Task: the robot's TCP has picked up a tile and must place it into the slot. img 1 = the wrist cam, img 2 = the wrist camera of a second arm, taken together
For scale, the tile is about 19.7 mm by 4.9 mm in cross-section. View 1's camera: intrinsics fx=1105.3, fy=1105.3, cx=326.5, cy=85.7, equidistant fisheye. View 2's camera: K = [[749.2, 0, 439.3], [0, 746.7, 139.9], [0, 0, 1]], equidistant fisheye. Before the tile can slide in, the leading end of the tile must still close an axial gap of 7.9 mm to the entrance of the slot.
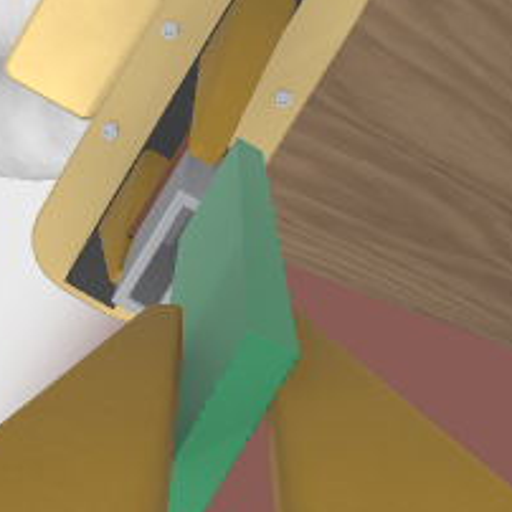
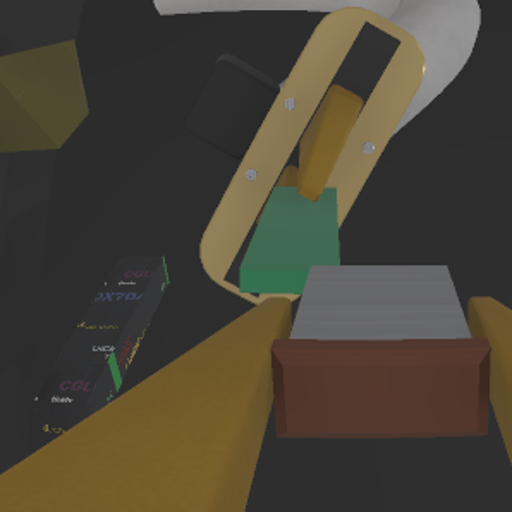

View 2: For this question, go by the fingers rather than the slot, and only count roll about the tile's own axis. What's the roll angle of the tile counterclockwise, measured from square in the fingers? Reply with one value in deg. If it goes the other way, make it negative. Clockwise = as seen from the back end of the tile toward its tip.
-27.7
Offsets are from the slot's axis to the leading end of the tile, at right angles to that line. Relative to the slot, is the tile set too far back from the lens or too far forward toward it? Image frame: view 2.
Too far back from the lens, 4.1 mm.
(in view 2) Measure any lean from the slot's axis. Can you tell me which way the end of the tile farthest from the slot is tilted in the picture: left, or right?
Left
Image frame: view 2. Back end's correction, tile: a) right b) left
a
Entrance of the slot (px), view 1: (168, 260)
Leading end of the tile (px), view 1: (220, 194)
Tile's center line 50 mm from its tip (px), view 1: (219, 283)
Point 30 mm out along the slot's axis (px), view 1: (153, 324)
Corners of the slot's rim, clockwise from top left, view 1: (184, 206), (210, 221), (153, 312), (128, 297)
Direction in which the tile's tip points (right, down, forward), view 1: [-0.09, -0.12, 0.99]
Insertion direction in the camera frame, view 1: [-0.06, -0.17, 0.98]
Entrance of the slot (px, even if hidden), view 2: (379, 291)
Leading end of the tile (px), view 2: (289, 282)
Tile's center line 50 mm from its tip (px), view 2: (299, 225)
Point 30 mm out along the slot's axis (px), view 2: (378, 249)
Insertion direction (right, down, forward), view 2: [0.08, 0.11, -0.99]
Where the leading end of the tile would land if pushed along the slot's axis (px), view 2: (285, 295)
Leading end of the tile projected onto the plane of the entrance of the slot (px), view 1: (222, 182)
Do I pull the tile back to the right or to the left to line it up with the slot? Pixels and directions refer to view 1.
left
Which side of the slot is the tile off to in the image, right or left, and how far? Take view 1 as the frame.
Right, 6.6 mm
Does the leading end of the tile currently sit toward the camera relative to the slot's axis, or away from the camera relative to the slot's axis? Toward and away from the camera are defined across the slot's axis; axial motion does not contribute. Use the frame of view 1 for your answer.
Toward
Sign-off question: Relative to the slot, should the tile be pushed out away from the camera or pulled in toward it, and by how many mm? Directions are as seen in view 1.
Out away from the camera, 16.1 mm
